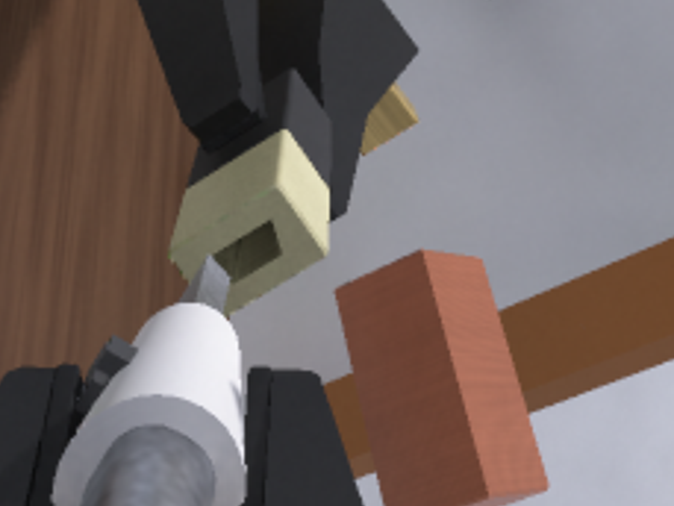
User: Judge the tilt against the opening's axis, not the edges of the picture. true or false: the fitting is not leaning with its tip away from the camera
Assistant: false
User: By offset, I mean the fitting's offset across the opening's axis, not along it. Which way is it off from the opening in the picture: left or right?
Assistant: Left
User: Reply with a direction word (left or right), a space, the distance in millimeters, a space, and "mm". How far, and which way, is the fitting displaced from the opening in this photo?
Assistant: left 4 mm
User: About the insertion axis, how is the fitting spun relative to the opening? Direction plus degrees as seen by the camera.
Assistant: CCW 25.2°
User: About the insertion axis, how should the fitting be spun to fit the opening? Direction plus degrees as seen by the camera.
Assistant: CW 25.2°
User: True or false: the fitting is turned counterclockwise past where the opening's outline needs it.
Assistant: True
